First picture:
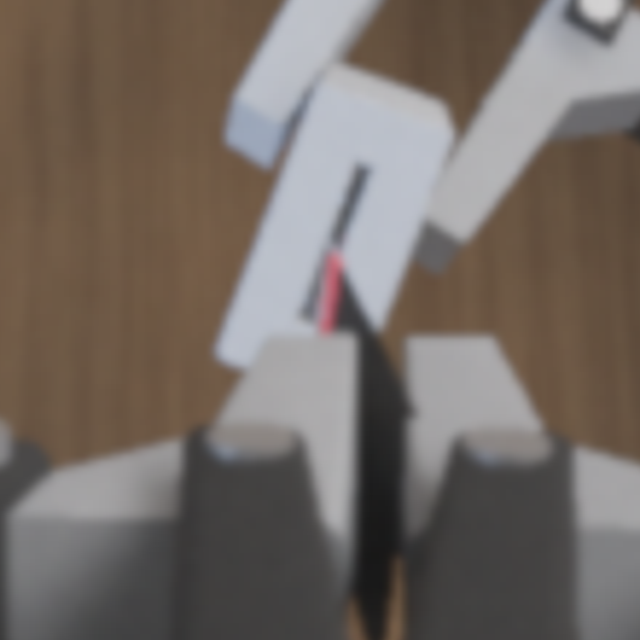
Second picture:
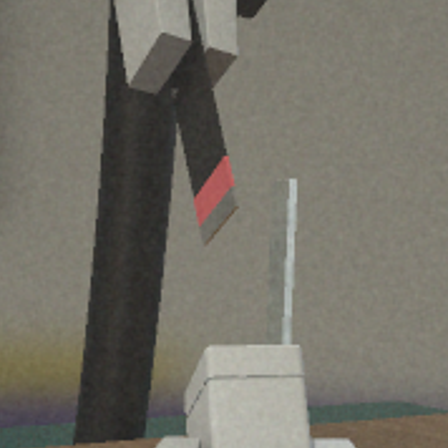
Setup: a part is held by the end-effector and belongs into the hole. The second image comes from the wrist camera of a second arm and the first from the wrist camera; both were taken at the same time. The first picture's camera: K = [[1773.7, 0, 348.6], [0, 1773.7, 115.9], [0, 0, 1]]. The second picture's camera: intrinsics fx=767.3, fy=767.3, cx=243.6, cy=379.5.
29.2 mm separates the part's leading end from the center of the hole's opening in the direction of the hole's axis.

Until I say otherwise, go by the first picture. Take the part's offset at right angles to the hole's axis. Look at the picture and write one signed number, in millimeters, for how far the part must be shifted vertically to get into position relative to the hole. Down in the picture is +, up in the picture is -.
-3 mm
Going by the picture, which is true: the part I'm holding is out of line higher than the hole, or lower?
lower
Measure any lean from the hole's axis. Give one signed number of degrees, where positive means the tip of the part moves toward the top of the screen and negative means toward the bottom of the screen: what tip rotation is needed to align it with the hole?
-2
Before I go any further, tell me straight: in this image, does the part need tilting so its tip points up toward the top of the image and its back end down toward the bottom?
No
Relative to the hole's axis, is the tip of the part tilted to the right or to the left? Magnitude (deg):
Left, 7 degrees
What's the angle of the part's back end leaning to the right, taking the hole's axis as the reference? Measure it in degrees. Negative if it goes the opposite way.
+7
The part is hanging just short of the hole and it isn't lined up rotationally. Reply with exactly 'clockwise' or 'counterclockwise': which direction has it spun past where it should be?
counterclockwise
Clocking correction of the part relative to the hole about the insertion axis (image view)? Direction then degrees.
CW 13 deg
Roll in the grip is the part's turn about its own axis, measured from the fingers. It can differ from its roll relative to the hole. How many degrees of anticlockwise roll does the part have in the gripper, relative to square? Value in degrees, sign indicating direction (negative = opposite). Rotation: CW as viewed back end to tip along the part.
-7
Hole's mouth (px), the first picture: (334, 245)
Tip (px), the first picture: (317, 335)
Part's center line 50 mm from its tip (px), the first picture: (392, 536)
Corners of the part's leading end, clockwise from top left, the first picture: (326, 243), (333, 243), (309, 427), (301, 426)
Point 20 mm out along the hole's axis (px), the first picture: (329, 281)
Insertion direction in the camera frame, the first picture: [0.02, -0.10, 1.00]
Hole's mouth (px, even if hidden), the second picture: (237, 371)
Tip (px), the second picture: (220, 226)
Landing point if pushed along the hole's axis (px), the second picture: (231, 375)
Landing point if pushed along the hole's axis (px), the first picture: (327, 275)
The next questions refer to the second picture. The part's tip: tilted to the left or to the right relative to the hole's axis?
Right
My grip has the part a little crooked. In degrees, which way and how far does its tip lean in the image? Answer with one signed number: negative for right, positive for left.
-7°
